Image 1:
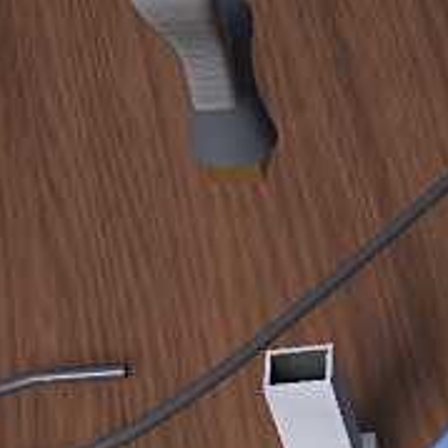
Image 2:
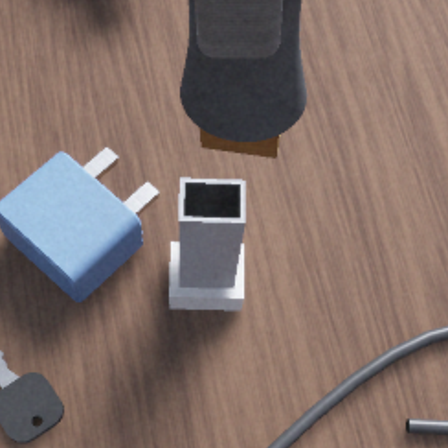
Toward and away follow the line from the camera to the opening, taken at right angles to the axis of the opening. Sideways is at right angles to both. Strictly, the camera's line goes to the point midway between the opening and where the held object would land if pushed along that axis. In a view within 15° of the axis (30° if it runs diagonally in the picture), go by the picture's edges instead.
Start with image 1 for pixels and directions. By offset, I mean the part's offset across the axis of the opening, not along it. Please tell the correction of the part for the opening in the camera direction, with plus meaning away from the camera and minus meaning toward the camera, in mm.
-21.1 mm
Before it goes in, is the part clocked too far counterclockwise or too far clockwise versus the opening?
clockwise
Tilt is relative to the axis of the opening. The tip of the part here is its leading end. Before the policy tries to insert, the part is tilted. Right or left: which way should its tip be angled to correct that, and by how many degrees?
Right, 3 degrees
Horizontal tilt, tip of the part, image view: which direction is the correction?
Right
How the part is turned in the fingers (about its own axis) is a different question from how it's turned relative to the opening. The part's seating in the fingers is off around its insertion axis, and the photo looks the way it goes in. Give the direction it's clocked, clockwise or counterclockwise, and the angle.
clockwise, 9°
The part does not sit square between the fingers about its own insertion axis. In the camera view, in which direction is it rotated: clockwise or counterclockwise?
Clockwise
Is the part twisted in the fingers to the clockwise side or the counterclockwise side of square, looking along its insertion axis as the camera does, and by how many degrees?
the clockwise side, 9 degrees
